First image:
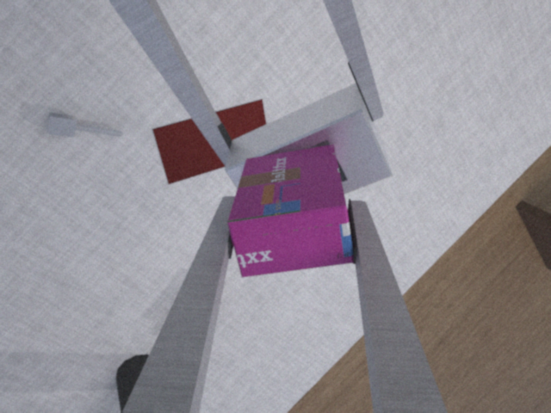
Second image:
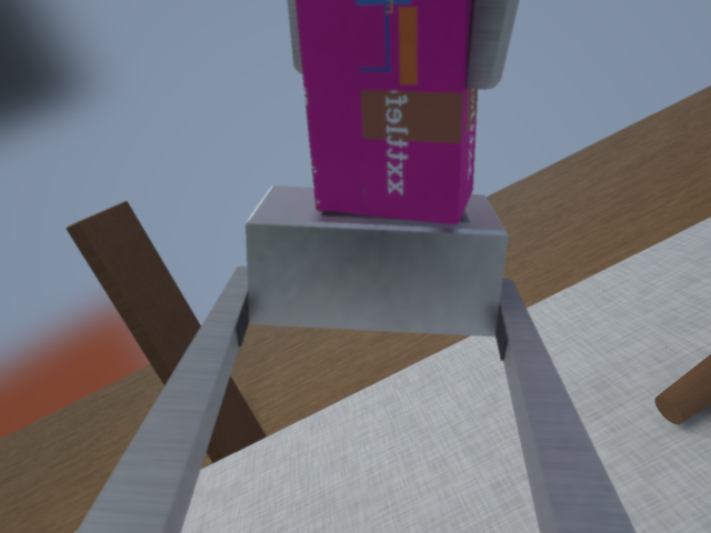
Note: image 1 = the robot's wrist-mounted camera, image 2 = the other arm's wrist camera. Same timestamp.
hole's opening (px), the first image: (297, 176)
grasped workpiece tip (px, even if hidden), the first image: (293, 173)
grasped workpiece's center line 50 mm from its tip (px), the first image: (292, 230)
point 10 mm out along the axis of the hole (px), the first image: (297, 189)
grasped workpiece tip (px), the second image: (395, 202)
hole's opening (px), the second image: (394, 207)
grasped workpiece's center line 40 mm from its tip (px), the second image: (392, 42)
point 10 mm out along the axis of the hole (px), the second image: (396, 170)
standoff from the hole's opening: 2.4 mm
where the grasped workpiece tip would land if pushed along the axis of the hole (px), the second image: (395, 210)
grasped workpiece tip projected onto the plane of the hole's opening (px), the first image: (293, 171)
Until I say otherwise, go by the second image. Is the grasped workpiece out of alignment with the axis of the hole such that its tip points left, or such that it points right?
right
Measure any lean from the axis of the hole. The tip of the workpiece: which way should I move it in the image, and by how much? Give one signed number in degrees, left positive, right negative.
4°
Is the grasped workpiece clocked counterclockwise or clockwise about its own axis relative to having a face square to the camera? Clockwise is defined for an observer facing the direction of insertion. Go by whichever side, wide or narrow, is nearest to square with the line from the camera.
clockwise
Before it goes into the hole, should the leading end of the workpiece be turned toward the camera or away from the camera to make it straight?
toward
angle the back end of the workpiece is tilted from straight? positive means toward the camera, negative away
+8°
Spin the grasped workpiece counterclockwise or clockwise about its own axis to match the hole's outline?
counterclockwise
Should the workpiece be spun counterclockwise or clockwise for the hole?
Counterclockwise
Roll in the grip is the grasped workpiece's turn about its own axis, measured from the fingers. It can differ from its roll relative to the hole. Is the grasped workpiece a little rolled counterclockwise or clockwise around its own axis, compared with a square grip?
counterclockwise
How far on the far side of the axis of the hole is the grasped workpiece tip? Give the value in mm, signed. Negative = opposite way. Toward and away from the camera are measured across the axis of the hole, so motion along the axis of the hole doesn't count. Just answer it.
-3.4
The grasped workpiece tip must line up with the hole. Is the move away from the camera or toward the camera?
away
